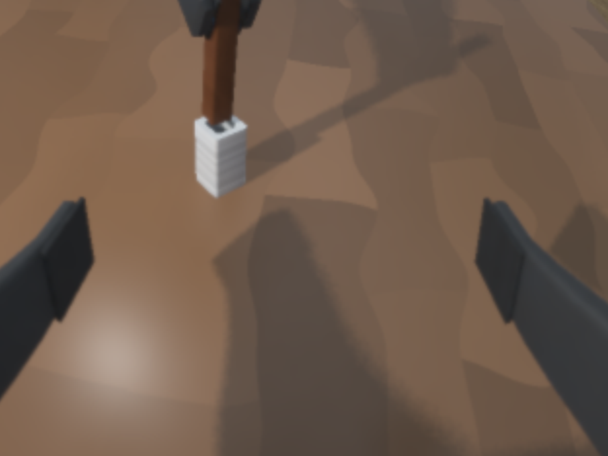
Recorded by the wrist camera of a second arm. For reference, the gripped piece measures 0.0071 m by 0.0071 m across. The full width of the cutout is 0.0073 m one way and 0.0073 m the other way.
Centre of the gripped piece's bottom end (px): [216, 116]
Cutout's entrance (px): [220, 124]
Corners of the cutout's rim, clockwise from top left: [203, 122], [223, 114], [238, 125], [217, 134]
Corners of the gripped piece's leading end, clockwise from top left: [200, 112], [221, 106], [233, 119], [211, 126]
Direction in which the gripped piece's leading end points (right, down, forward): [-0.11, 0.77, 0.62]
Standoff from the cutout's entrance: 2.4 mm
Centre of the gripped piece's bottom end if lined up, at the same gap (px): [220, 117]
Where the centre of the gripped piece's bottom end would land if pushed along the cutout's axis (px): [216, 122]

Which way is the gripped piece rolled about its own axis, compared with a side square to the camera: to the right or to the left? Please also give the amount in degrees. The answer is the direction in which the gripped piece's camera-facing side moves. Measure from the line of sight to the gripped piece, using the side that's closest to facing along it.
Unclear from this view: probably between 17° right and 50° right. A closer look or another angle would help.

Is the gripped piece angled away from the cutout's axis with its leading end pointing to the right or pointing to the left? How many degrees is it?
Left, 2°

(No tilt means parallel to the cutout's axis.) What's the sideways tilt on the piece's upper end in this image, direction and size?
Right, 2°

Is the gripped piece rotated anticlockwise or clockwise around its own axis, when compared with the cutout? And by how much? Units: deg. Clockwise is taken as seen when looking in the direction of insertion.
Unclear from this view: probably between 26° clockwise and 7° anticlockwise. I'd look again from closer, or from another side.

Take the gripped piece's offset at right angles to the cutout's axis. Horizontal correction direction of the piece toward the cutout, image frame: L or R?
R

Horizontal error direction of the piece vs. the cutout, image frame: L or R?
L

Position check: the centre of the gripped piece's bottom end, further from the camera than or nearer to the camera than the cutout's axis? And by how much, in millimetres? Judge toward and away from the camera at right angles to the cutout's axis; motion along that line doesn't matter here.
Further, 0.5 mm

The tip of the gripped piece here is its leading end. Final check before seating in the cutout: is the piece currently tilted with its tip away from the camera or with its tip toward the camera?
It is tilted with its tip 4° away from the camera.
